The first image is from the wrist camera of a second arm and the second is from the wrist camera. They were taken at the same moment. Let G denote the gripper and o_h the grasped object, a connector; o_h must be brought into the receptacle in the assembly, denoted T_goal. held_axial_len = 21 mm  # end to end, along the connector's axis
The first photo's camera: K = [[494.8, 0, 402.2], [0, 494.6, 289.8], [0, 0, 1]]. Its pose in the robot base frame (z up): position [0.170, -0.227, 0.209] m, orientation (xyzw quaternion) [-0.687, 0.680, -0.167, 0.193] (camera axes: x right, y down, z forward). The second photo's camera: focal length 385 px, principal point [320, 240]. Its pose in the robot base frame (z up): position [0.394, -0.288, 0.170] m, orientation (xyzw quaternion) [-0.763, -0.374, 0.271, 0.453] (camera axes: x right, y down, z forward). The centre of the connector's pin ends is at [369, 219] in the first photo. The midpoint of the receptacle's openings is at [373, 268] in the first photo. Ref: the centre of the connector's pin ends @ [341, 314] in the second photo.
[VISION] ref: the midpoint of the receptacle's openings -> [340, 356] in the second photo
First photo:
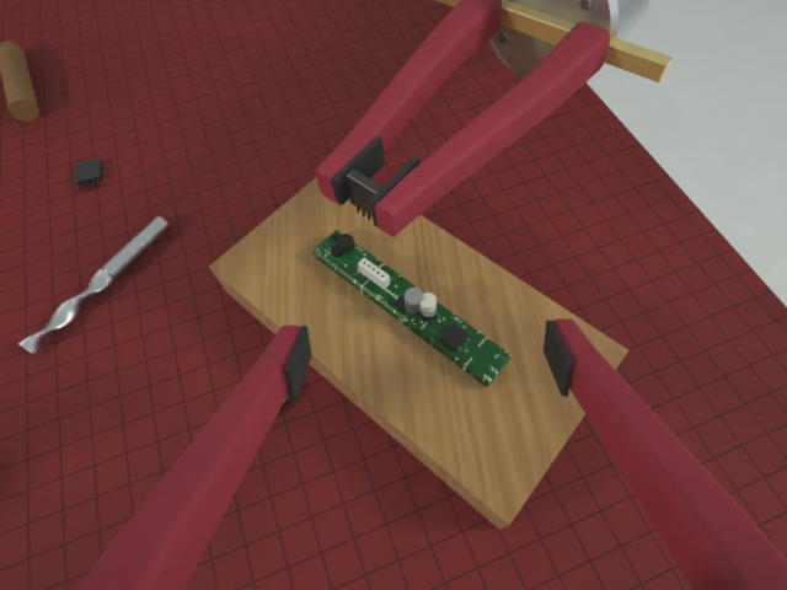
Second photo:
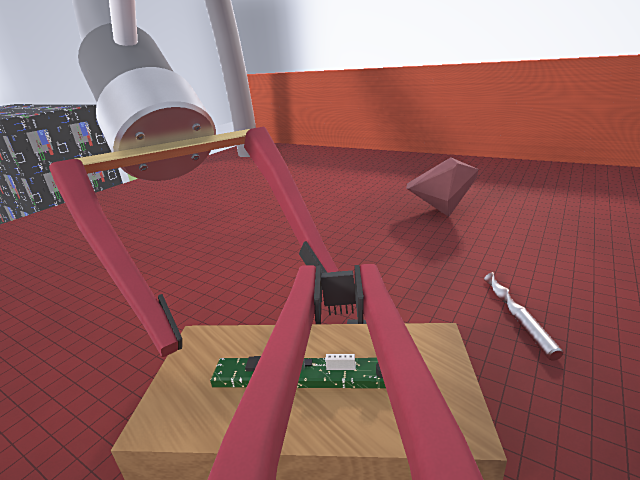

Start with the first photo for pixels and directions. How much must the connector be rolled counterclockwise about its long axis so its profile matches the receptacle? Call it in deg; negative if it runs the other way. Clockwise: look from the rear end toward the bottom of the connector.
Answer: -2.8
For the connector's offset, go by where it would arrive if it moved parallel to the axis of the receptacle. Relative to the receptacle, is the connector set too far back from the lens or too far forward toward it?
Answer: Too far back from the lens, 4 mm.
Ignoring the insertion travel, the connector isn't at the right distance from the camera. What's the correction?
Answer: Bring it closer to the camera.
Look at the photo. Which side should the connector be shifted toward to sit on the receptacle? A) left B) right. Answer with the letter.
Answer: A
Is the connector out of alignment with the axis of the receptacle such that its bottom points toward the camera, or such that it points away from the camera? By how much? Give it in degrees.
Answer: away, 1.8 degrees
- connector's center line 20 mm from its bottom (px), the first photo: [365, 183]
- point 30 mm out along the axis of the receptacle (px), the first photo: [366, 224]
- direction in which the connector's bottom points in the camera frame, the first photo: [0.00, 0.47, 0.88]
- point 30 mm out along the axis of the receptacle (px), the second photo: [336, 305]
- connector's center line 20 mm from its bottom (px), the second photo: [337, 275]
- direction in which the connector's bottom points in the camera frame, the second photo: [0.12, 0.89, 0.44]
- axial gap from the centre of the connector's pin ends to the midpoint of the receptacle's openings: 28 mm
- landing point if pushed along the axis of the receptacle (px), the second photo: [344, 361]
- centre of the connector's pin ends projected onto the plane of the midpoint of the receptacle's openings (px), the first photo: [375, 260]
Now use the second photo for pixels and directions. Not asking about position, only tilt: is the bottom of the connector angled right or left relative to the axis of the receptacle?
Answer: right
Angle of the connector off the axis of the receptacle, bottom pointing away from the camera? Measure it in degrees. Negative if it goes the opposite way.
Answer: -0.1
